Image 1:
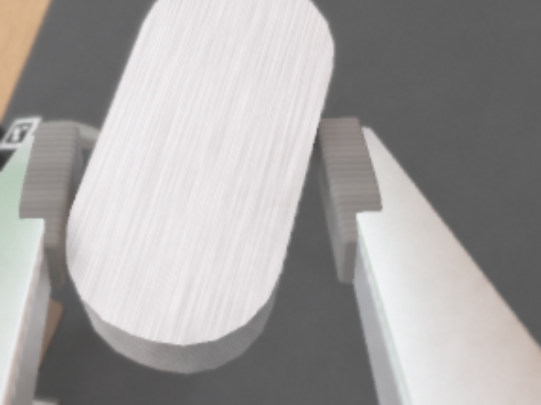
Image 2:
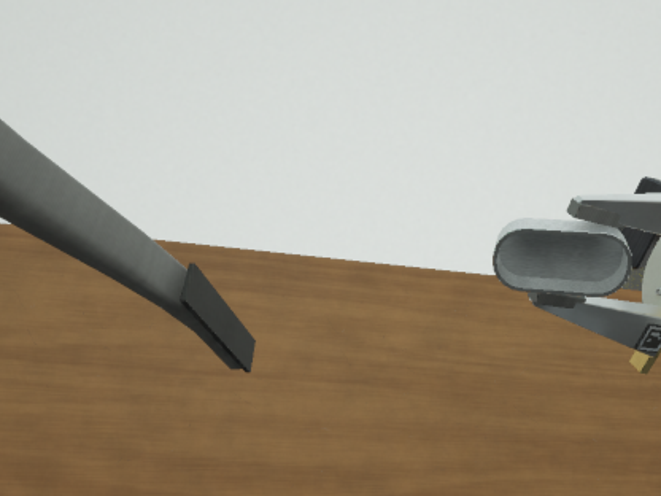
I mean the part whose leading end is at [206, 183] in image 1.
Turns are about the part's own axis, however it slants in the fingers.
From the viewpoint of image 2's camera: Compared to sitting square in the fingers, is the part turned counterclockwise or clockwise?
counterclockwise

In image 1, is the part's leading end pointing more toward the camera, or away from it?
away
